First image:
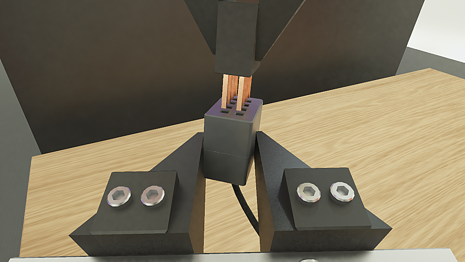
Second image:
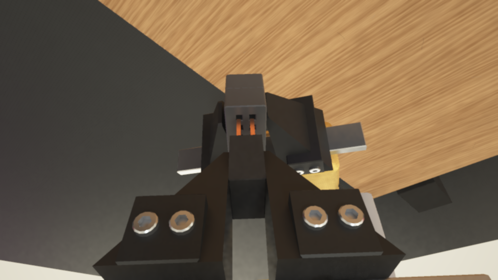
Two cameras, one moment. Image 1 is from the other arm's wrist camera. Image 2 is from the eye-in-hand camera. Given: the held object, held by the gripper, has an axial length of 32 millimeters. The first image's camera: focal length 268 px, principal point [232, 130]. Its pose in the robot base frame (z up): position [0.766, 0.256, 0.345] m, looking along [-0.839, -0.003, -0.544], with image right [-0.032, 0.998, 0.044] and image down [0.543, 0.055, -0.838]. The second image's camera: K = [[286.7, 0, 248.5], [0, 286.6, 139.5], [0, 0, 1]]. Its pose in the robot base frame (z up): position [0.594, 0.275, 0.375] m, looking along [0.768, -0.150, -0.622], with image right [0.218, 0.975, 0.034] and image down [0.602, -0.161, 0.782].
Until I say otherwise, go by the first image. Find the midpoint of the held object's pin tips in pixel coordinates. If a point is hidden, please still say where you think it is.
[236, 102]
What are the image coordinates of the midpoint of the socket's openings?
[236, 105]
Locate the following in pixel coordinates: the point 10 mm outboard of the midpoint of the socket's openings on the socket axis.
[239, 78]
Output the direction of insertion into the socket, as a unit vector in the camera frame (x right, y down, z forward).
[-0.08, 0.91, 0.40]
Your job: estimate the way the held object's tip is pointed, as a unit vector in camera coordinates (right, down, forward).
[-0.08, 0.91, 0.41]
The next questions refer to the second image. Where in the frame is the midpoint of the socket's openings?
[246, 132]
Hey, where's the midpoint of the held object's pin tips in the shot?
[245, 135]
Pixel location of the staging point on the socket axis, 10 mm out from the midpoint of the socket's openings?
[246, 149]
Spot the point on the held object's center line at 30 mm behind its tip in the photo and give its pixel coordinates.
[247, 196]
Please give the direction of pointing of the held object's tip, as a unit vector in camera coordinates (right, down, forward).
[-0.03, -0.67, 0.74]
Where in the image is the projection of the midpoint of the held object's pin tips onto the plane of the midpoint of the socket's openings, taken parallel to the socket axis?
[245, 132]
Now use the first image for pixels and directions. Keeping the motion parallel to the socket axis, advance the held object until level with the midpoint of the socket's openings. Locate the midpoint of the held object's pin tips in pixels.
[236, 105]
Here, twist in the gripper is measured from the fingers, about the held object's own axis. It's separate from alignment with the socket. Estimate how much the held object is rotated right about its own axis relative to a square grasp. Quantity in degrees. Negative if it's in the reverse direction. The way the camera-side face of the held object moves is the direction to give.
0
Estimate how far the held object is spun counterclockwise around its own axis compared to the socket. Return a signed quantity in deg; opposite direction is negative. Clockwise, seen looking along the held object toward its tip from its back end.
0
